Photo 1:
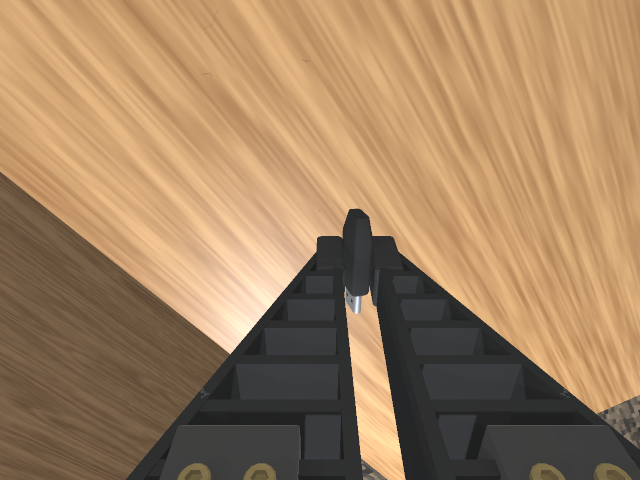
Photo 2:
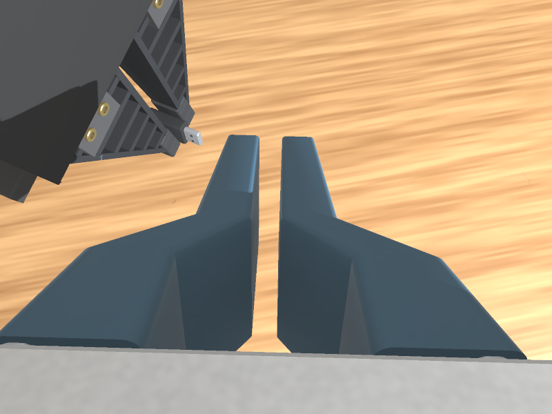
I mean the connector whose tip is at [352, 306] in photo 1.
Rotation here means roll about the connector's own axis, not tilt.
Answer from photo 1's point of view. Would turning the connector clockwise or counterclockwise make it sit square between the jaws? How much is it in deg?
Clockwise, 17 deg
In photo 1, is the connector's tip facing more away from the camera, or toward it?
Away
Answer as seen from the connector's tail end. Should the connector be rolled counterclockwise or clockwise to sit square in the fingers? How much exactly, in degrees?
Clockwise, 17 deg
